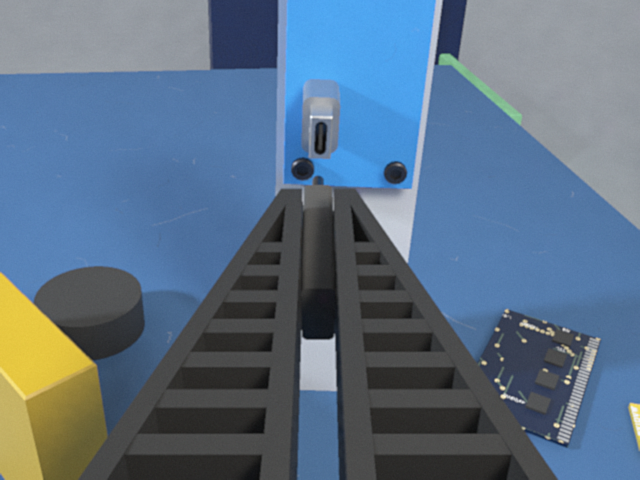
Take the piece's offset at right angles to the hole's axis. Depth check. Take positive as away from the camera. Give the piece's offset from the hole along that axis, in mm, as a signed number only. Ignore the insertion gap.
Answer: +1
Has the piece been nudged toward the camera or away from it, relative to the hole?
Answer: Away from it
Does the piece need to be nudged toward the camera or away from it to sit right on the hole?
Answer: Toward it
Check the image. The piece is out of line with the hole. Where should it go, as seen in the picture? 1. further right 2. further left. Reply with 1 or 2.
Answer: 1
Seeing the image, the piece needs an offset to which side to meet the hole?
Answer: The right
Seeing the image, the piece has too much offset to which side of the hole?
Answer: The left
